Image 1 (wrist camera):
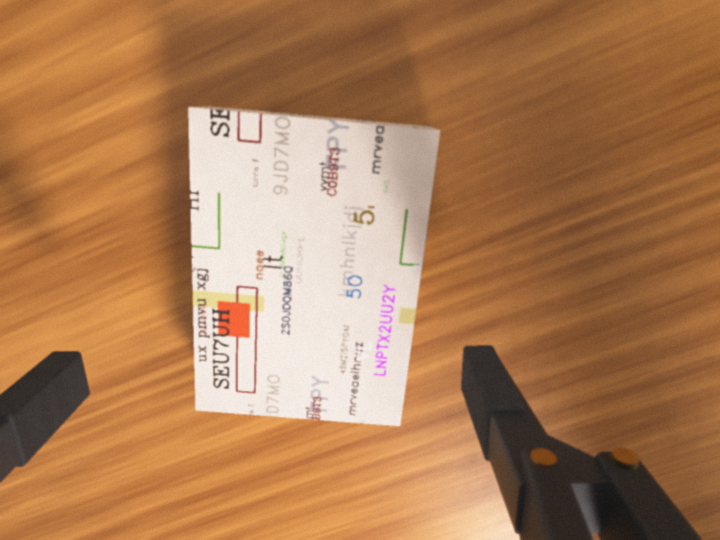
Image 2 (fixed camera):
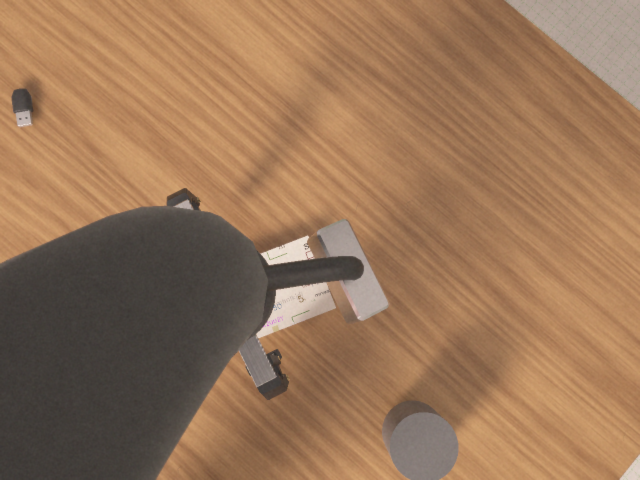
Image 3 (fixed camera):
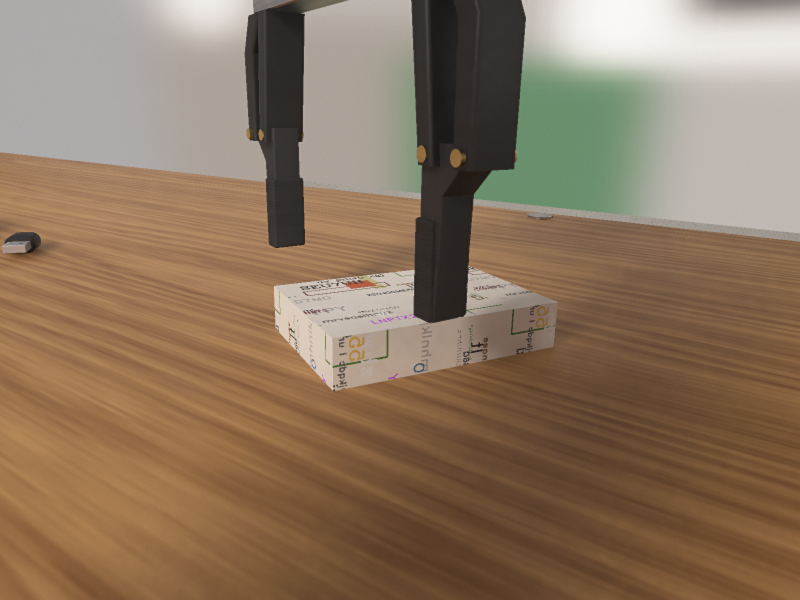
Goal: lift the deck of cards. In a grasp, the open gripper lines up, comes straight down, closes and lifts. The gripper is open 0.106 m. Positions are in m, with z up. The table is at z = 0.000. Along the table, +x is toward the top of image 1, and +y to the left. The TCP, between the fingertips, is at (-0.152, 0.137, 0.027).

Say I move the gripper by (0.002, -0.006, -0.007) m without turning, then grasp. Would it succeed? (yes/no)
no

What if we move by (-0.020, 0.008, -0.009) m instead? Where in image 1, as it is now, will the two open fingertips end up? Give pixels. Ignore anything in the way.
(88, 414) and (427, 410)
